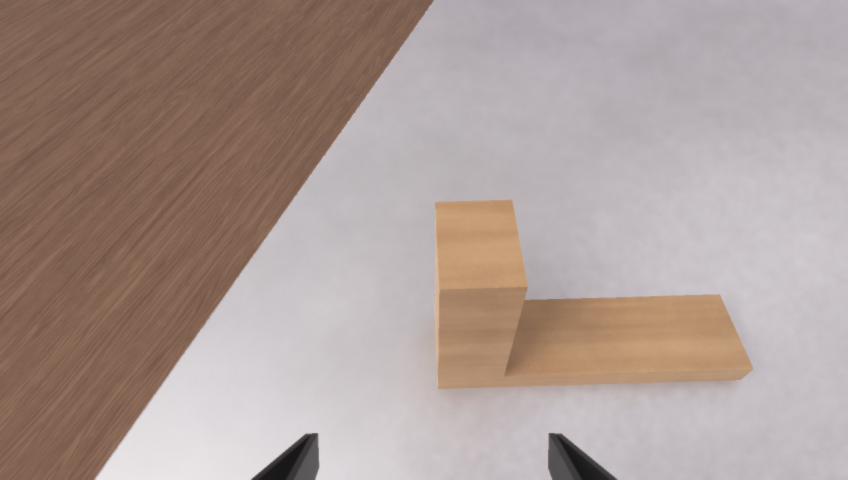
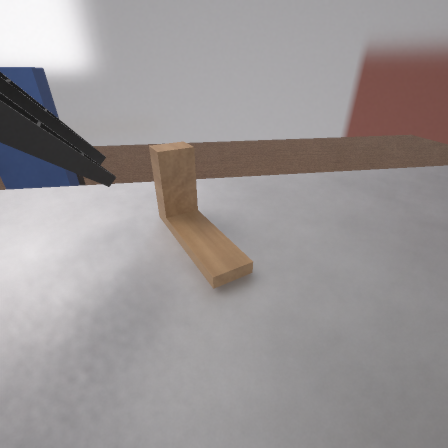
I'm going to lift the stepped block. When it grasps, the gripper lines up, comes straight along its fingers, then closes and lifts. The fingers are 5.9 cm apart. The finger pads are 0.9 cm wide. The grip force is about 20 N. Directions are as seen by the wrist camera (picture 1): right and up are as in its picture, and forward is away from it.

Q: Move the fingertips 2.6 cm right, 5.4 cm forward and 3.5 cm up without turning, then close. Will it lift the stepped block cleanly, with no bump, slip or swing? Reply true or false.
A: true

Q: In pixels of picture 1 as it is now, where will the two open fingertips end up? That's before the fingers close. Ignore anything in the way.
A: [421, 293] and [583, 292]

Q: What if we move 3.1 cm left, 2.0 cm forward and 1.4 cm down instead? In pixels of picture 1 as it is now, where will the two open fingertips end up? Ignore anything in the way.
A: [230, 468] and [428, 468]

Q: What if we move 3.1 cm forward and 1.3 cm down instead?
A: [339, 450] and [524, 450]

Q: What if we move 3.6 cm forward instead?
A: [341, 404] and [521, 403]

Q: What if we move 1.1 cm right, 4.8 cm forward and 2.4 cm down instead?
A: [379, 461] and [547, 461]

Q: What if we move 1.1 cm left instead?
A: [274, 450] and [503, 450]
